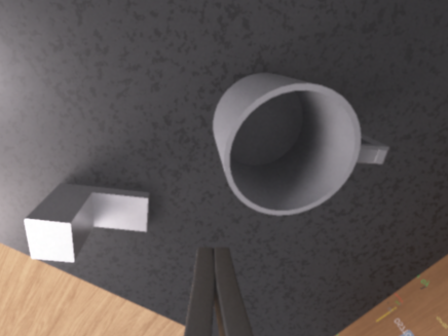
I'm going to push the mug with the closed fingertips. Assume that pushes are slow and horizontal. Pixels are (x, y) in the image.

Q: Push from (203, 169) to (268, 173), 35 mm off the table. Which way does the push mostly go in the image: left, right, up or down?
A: right

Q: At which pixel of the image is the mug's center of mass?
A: (276, 135)

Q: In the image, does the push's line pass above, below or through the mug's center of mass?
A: Below it

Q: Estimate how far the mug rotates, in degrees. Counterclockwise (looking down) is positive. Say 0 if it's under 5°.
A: 34
